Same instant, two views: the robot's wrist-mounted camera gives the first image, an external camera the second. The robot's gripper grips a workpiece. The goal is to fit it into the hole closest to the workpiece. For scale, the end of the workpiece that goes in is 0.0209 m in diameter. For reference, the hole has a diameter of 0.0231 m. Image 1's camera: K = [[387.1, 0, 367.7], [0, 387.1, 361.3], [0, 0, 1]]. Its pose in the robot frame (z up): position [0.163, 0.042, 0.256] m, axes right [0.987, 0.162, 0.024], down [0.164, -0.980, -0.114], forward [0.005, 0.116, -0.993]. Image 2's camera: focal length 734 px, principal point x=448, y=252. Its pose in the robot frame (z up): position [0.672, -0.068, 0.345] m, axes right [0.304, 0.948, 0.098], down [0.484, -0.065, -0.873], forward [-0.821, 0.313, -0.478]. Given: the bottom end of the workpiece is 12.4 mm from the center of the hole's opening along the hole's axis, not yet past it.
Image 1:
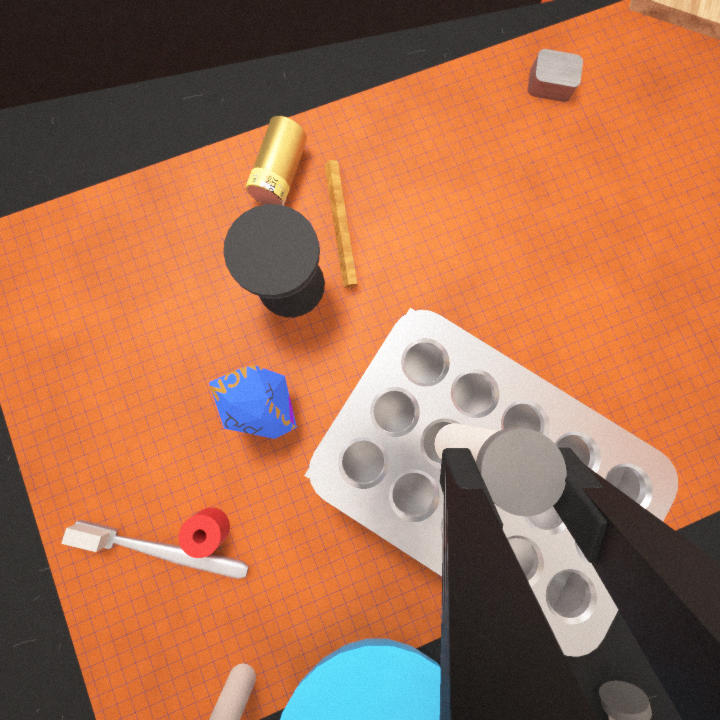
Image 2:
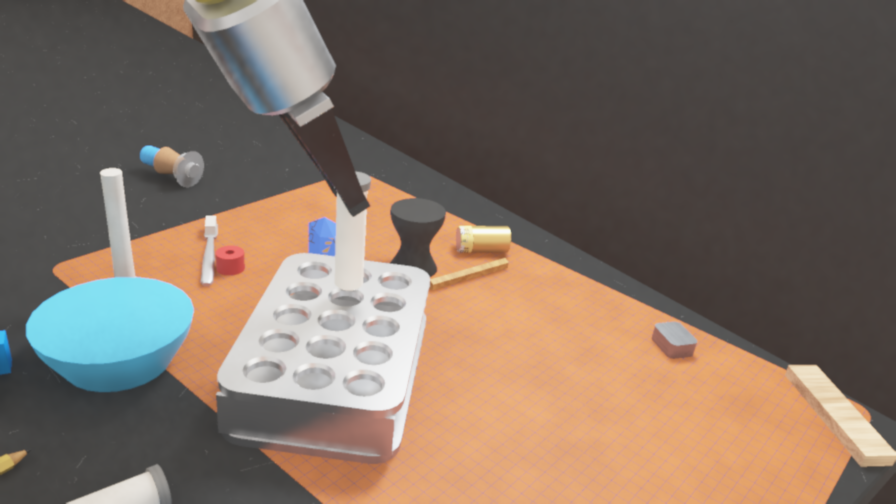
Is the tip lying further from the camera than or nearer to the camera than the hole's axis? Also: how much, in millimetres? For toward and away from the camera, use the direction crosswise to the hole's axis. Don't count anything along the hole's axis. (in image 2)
1.6 mm nearer
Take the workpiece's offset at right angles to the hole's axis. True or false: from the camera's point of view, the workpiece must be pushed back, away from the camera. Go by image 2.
True
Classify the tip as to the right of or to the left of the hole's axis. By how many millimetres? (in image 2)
1.6 mm right
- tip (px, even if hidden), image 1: x=454, y=444
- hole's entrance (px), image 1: x=445, y=443
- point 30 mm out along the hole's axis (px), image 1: x=459, y=449
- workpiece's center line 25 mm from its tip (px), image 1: x=468, y=449
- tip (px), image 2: x=348, y=283
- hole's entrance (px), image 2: x=346, y=296
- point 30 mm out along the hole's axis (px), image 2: x=347, y=262
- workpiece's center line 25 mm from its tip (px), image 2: x=349, y=254
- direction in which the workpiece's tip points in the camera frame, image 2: [-0.10, 0.88, 0.47]
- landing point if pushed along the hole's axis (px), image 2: x=348, y=297
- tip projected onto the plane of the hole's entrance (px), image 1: x=449, y=441
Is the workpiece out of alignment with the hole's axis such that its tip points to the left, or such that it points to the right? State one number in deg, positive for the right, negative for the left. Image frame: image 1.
0
